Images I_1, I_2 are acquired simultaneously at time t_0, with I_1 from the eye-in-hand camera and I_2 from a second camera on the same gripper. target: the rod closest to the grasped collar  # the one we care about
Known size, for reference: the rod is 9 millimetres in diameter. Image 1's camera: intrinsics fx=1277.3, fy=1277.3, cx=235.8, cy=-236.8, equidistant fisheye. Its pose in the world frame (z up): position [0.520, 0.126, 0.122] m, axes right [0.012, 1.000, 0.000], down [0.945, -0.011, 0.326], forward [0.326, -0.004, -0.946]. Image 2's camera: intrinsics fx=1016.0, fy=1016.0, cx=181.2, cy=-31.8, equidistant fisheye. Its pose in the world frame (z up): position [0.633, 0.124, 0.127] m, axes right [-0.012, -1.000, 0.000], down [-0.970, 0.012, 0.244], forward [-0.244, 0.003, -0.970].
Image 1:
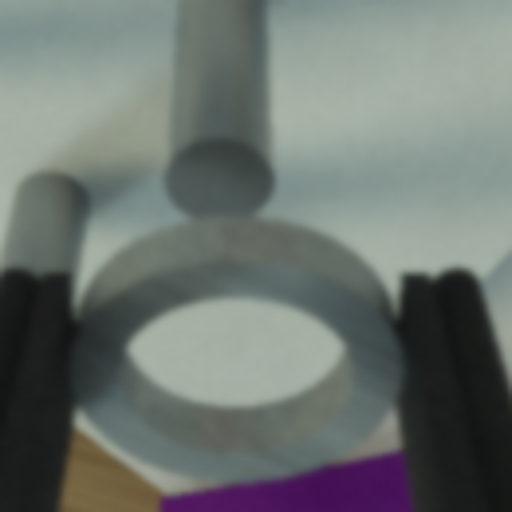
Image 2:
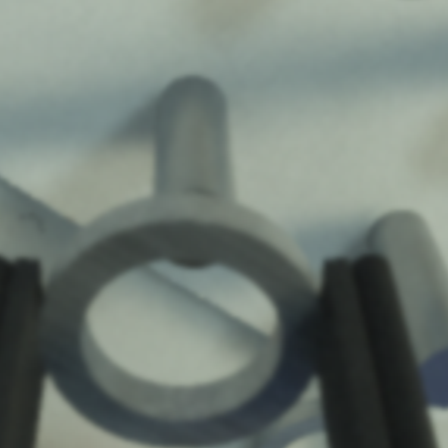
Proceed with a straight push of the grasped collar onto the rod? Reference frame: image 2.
Yes. It's lined up and straight, so push it straight on.
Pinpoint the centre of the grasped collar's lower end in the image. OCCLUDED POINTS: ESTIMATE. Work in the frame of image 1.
x=236, y=333
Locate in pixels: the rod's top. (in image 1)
x=219, y=182
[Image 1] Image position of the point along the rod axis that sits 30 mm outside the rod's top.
x=214, y=465
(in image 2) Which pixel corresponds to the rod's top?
x=195, y=230
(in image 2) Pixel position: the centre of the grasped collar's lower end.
x=181, y=311
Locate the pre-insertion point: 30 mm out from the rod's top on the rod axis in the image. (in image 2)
x=200, y=425
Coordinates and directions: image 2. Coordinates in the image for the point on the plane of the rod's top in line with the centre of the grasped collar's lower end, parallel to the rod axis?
x=181, y=219
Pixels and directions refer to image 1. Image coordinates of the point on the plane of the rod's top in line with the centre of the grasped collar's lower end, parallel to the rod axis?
x=236, y=194
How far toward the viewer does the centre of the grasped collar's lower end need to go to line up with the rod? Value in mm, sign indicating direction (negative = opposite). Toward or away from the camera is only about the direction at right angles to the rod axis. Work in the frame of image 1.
1.2
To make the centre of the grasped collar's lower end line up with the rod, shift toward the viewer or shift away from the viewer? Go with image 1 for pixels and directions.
toward
